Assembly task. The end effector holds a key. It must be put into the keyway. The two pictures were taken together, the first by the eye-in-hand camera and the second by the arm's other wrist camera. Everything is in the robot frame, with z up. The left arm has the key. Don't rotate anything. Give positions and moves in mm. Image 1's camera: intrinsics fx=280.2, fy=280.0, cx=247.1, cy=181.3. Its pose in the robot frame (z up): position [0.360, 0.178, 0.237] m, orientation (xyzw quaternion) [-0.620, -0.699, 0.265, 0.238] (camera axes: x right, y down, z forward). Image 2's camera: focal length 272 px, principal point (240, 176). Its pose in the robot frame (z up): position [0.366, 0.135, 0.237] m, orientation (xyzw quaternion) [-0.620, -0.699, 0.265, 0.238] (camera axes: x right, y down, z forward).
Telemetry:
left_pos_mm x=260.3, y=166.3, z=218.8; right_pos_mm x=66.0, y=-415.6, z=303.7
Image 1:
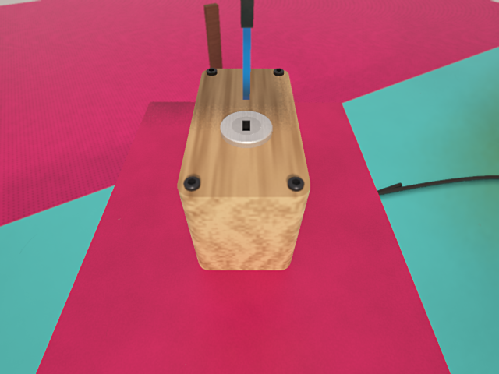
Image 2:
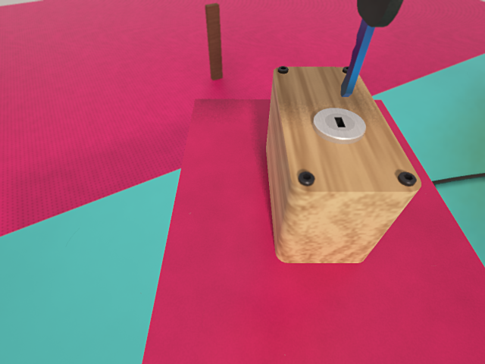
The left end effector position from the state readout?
x=260.3, y=166.3, z=218.8
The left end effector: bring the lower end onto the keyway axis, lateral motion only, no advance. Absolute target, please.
x=264.3, y=166.8, z=218.8
